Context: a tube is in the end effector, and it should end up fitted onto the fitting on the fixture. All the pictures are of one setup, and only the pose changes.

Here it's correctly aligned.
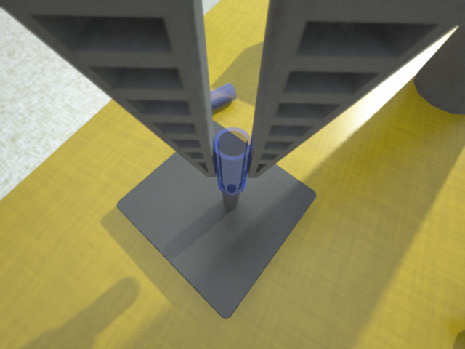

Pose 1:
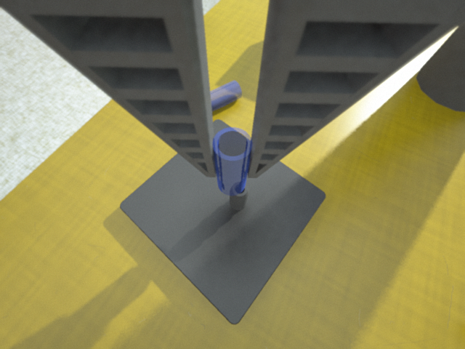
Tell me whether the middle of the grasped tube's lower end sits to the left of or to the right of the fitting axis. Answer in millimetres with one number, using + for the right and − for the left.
-5
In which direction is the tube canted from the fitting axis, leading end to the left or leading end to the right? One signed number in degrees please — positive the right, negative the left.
0
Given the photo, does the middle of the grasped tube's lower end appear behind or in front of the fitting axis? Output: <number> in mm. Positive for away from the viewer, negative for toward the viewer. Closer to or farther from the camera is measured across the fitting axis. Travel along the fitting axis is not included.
+2
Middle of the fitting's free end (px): (239, 188)

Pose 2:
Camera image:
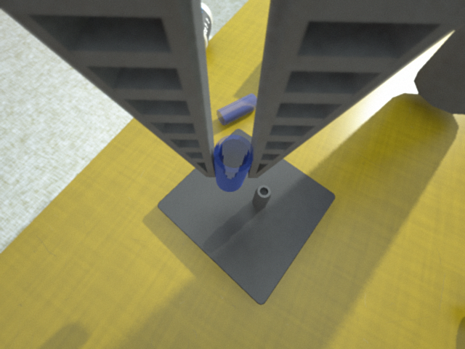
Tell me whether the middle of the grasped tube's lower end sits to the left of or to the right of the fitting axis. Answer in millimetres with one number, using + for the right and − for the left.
-25
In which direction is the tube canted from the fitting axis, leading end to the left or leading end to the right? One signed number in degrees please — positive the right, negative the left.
-5
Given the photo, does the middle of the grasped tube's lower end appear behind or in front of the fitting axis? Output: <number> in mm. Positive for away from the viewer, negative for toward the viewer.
-8
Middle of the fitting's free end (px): (264, 191)

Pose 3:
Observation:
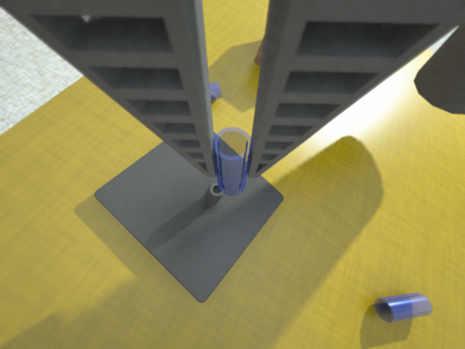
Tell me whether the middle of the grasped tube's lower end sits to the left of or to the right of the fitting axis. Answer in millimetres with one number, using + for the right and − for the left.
+5
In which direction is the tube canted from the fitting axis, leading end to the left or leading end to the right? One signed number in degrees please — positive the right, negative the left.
+13
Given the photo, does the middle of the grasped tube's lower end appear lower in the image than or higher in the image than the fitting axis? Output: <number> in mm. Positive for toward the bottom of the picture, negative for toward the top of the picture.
+3
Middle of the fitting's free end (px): (216, 189)

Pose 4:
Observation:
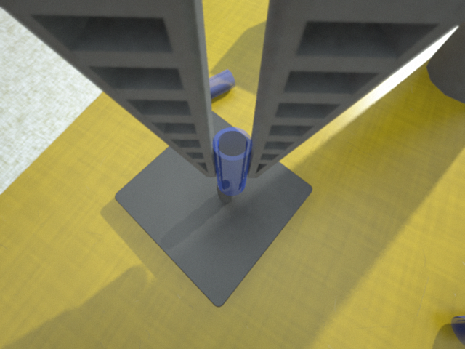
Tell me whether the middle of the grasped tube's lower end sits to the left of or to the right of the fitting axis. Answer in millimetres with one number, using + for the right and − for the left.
+4
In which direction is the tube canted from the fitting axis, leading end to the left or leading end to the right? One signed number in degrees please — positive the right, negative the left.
-2
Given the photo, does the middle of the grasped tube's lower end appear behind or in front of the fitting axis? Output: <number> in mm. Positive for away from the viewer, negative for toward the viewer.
-2
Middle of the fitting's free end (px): (225, 184)

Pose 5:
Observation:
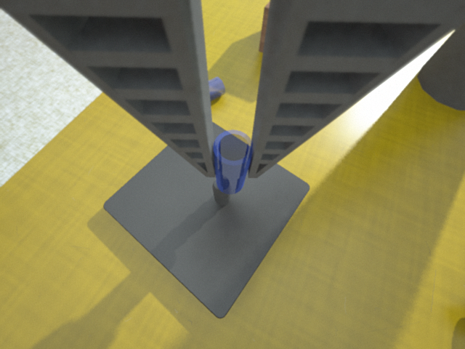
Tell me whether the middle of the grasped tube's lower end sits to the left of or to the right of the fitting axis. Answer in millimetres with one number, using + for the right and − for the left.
+5
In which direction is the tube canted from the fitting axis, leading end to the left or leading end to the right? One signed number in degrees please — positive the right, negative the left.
-2
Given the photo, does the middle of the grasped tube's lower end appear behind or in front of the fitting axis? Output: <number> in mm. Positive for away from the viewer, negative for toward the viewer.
0
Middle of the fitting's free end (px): (221, 183)
